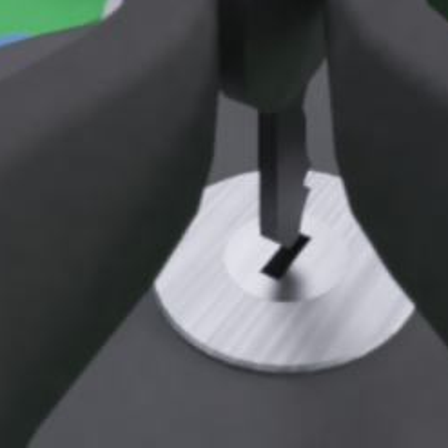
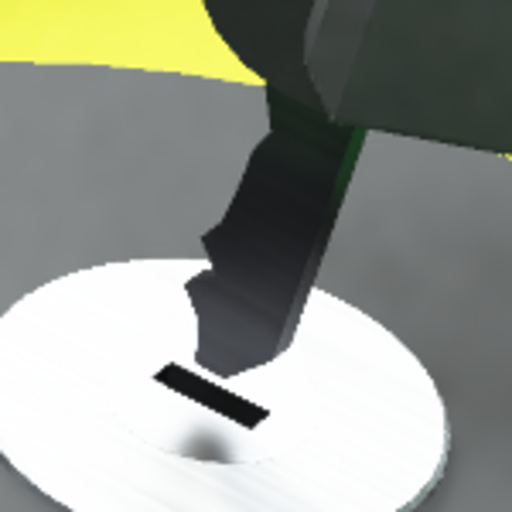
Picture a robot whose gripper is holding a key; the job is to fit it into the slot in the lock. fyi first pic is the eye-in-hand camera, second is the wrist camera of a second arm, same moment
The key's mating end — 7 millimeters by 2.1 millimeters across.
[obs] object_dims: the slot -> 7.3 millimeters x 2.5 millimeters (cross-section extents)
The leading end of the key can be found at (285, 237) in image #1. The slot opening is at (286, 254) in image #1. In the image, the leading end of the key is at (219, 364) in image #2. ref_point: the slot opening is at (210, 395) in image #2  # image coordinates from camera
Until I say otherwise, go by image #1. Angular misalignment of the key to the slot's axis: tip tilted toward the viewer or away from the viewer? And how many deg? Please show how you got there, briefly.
If it were straight, the key would be seen about 46° from end-on
It's seen about 42° from end-on
Its top leans 46 - 42 = 4° toward the viewer, so its tip points away from the viewer
So: 4° away

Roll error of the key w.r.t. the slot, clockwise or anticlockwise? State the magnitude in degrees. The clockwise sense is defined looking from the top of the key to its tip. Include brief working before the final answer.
Across its tip, its midline runs from (277, 233) to (294, 241)
Matched to the slot, that would run from (277, 233) to (294, 241)
So it's rolled about 0°
So: 0°
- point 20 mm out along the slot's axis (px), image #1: (287, 98)
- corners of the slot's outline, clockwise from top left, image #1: (293, 229), (313, 237), (278, 282), (258, 272)
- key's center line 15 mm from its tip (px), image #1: (286, 127)
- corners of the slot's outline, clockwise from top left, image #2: (148, 379), (170, 361), (273, 413), (251, 431)
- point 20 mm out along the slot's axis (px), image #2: (274, 124)
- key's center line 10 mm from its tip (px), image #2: (263, 233)
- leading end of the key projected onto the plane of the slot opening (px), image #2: (211, 396)
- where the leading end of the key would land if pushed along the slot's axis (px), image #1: (285, 255)

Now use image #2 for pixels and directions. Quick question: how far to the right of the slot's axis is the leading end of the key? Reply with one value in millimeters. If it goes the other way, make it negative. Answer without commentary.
0.1
